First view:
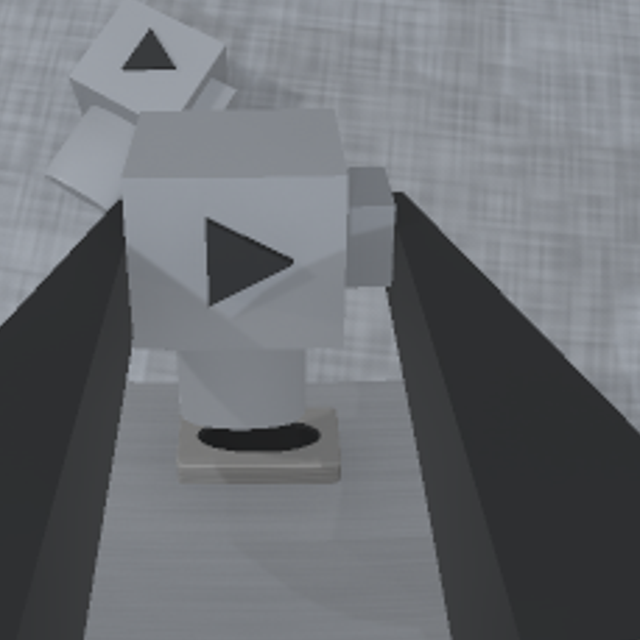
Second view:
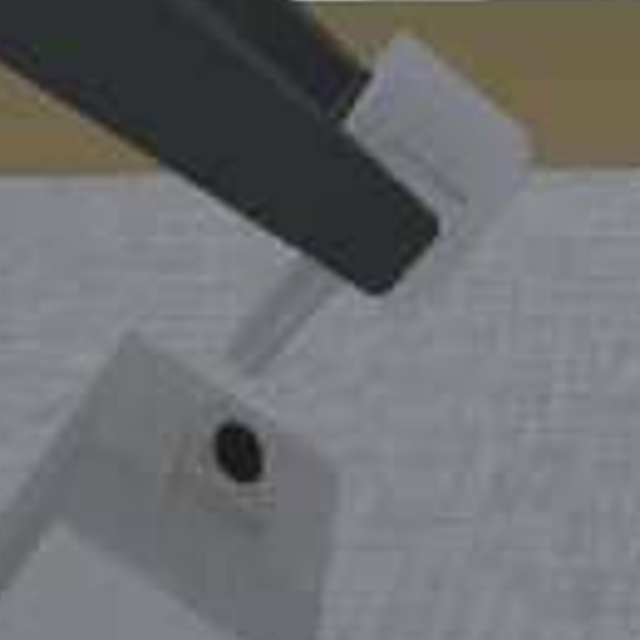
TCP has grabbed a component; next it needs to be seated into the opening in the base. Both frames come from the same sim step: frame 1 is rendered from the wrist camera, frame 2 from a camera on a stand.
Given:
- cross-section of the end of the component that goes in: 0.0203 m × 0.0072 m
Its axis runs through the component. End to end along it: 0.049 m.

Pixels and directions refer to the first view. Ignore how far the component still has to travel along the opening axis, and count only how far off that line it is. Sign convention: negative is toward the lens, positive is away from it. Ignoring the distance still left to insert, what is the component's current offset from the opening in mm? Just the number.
-7.3

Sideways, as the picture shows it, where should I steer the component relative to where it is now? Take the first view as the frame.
Further right

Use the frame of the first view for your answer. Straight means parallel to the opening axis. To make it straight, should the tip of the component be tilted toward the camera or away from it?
The tip should be tilted 5.6° away from the camera.

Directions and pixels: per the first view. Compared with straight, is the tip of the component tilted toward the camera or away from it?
The tip is tilted 5.6° toward the camera.

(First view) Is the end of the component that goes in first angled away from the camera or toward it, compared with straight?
toward
